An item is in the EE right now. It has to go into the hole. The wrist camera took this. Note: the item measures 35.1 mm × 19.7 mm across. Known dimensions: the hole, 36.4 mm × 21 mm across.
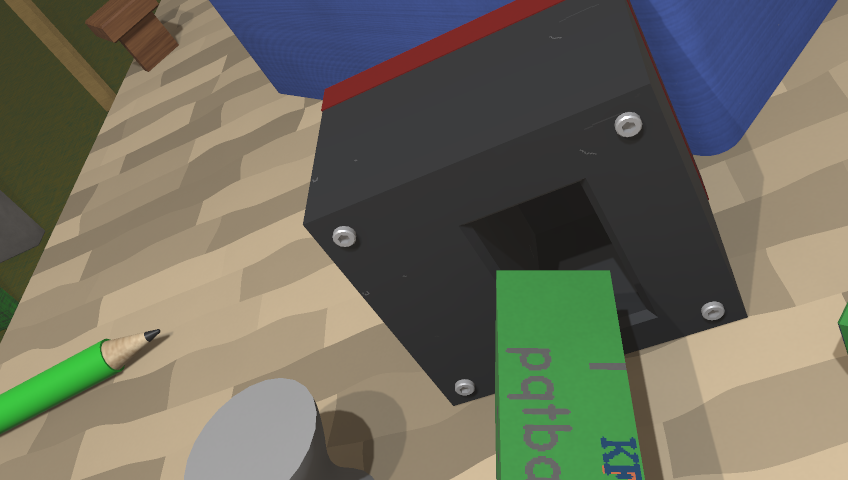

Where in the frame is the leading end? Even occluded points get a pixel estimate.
(547,337)

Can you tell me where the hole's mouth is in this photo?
(562,273)

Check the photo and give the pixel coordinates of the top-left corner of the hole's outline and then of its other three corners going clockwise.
(469,228), (580,186), (648,314), (548,346)

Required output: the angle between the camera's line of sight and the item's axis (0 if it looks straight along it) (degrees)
47

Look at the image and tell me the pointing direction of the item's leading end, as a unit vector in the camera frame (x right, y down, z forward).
[0.06, -0.65, 0.76]

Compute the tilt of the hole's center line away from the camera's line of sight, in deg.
46

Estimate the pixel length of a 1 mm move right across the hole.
5.4

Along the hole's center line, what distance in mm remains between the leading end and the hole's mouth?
7 mm

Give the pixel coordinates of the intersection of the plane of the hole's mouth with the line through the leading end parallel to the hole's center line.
(544,308)

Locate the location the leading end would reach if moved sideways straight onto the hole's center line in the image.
(566,302)

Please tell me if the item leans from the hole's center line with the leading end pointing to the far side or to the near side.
Far side

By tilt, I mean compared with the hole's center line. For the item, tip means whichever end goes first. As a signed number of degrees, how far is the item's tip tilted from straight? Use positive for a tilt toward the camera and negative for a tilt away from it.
-3°

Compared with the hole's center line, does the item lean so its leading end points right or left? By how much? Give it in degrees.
1 degree right

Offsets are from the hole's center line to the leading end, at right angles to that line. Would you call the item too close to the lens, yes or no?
No

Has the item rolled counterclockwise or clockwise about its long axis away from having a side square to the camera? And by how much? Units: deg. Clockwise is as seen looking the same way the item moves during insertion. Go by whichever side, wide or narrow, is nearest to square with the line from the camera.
6 degrees clockwise

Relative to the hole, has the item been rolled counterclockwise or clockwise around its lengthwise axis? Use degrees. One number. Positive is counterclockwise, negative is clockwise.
-25

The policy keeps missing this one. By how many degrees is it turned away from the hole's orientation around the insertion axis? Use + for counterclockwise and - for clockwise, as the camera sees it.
-25°
